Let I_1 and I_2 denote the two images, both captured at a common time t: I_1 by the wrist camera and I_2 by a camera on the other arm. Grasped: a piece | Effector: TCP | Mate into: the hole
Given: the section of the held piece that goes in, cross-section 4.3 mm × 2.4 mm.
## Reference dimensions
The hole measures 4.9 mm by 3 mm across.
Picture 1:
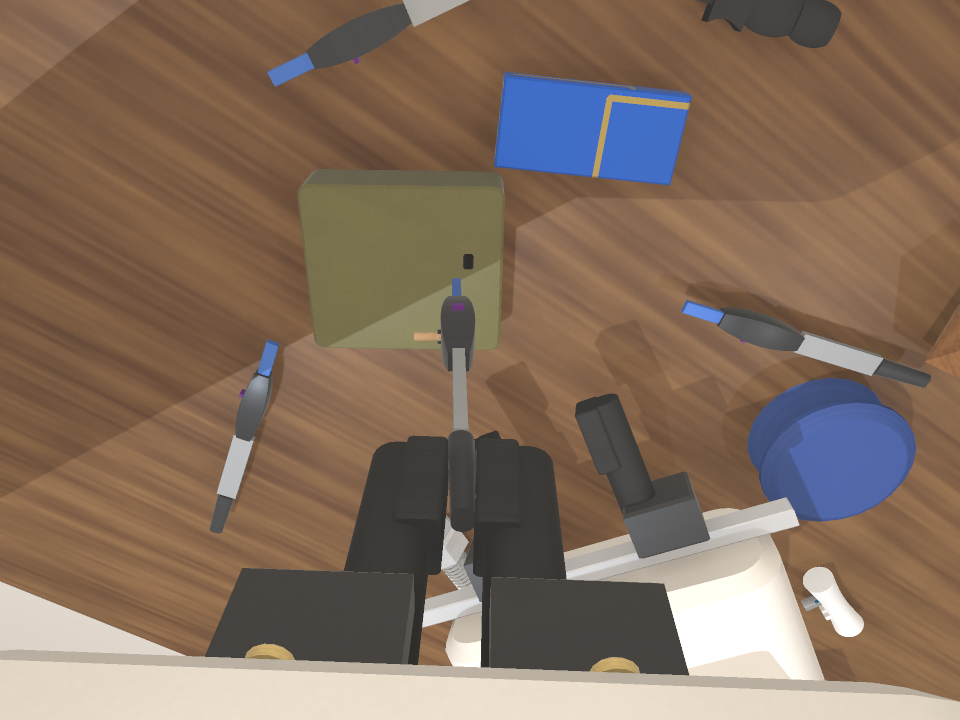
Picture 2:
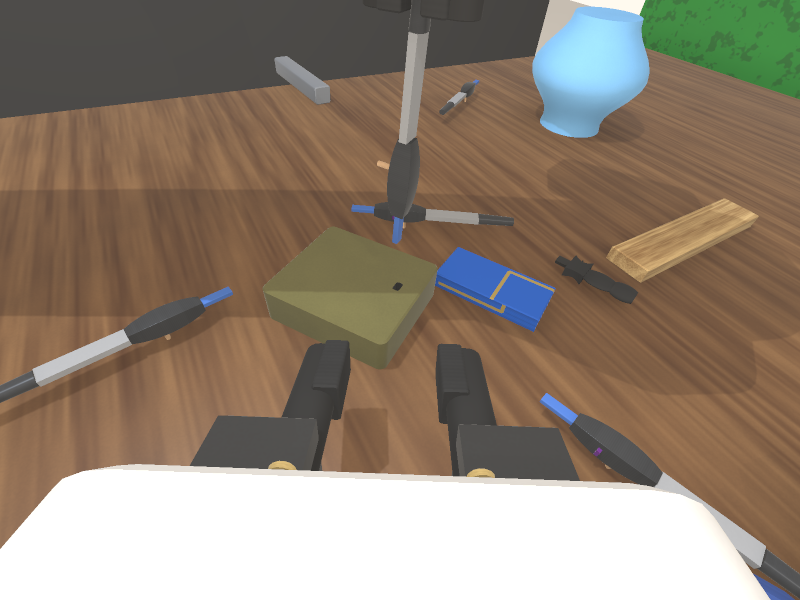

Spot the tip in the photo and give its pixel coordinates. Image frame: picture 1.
x=456, y=284
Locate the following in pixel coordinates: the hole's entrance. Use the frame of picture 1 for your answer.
x=468, y=261
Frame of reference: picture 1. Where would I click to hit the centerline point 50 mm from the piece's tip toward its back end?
x=459, y=380
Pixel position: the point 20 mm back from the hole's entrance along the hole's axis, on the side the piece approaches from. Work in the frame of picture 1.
x=467, y=288
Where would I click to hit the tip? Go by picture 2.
x=396, y=240
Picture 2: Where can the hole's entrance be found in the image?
x=397, y=286
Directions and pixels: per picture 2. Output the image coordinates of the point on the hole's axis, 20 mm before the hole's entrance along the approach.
x=400, y=251
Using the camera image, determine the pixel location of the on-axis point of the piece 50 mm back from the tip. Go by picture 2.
x=410, y=115
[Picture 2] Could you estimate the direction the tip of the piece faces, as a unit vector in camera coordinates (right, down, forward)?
[-0.09, 0.67, 0.74]
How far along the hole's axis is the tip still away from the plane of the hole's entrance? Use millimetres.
22.7 mm
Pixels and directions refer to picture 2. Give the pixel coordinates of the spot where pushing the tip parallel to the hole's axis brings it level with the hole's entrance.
x=394, y=281
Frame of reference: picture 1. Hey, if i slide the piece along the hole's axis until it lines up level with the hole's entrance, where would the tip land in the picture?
x=458, y=254
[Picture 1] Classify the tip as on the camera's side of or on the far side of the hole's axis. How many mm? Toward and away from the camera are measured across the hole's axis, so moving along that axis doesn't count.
Camera's side, 2.0 mm
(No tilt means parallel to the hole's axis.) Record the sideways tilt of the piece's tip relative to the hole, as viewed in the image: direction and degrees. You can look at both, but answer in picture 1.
Left, 2°
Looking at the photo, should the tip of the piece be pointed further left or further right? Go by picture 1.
It should be pointed further right.
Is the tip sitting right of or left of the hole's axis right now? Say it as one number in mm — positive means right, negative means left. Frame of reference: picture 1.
-3.1
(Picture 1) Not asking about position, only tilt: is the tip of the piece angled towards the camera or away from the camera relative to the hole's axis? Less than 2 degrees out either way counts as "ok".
ok
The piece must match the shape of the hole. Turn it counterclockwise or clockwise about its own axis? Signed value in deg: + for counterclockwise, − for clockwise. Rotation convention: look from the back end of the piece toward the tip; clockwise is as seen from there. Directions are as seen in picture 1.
1
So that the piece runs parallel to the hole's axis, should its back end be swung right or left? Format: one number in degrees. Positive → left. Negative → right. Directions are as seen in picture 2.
2
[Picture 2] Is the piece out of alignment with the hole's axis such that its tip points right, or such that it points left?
Left
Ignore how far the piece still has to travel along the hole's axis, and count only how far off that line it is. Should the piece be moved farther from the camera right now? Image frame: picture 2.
No
